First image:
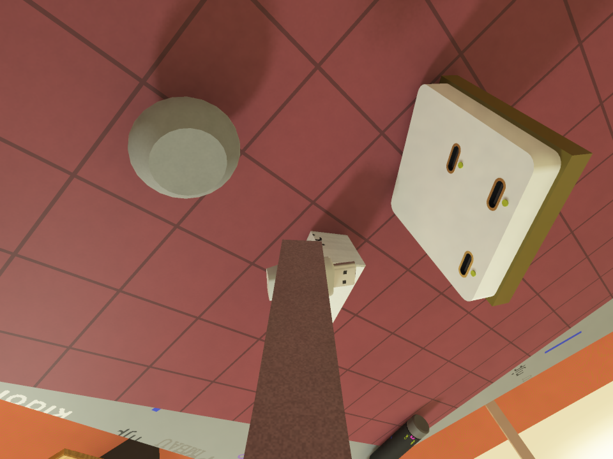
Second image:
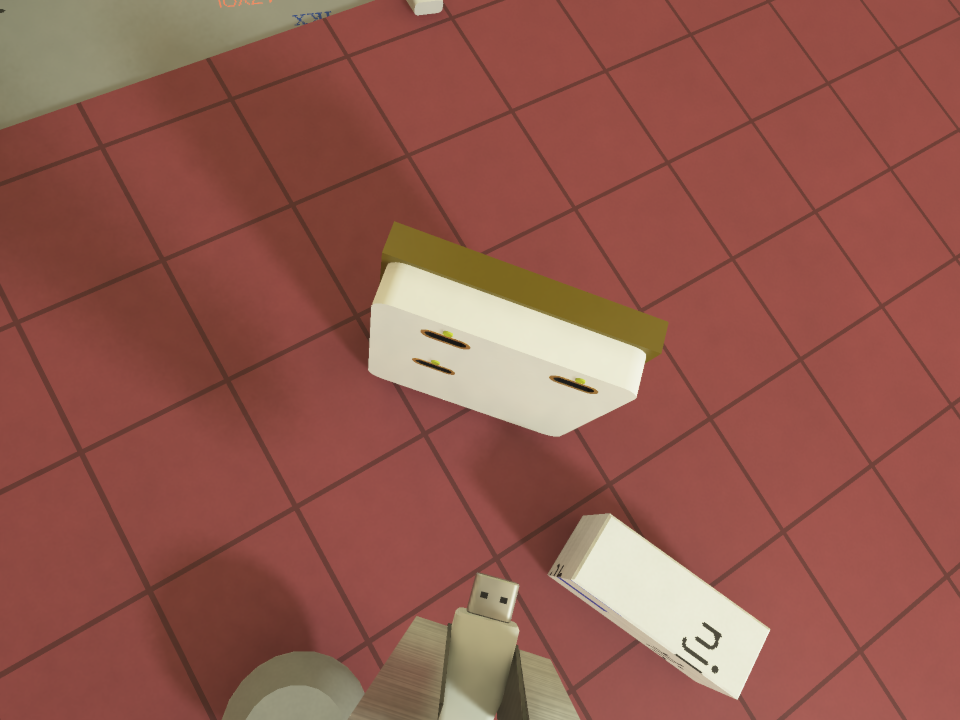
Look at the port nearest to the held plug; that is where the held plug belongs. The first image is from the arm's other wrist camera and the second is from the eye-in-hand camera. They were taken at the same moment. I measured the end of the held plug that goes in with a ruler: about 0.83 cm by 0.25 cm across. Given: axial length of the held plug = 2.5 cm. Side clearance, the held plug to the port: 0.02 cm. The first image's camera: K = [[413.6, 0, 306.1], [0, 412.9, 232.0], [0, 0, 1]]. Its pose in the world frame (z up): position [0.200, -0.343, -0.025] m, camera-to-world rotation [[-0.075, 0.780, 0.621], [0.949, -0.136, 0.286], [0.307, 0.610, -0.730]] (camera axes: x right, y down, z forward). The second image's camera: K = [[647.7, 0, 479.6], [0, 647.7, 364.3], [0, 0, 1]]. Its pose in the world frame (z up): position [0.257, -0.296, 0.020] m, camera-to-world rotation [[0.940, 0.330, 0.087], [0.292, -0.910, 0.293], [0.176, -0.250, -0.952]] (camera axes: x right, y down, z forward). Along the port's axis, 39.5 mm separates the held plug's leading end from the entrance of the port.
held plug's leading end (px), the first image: (354, 273)
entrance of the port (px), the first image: (465, 264)
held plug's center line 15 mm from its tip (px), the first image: (304, 279)
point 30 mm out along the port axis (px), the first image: (382, 280)
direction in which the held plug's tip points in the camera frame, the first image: [0.98, -0.11, 0.18]
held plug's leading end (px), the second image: (498, 578)
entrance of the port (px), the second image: (573, 384)
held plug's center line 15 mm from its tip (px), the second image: (476, 662)
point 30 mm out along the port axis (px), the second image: (533, 533)
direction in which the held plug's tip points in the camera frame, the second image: [0.26, -0.95, 0.19]
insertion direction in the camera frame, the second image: [0.29, -0.91, 0.29]
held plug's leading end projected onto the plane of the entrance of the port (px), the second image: (553, 379)
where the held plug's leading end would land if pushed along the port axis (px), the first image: (467, 252)

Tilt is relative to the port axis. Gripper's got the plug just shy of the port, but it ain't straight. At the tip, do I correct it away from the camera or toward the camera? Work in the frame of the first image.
Away

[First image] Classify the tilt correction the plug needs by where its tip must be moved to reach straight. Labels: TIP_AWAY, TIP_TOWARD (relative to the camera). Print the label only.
TIP_AWAY

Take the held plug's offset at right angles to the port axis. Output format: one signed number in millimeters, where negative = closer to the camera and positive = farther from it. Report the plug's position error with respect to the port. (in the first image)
-2

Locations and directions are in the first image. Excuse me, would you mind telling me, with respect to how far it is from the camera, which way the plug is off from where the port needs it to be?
Too near the camera

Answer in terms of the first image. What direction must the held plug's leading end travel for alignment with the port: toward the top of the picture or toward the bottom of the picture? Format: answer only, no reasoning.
down

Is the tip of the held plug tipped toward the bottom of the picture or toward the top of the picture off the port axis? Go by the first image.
down

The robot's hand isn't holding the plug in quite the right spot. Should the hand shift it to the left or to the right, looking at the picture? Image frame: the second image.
It should shift it to the right.
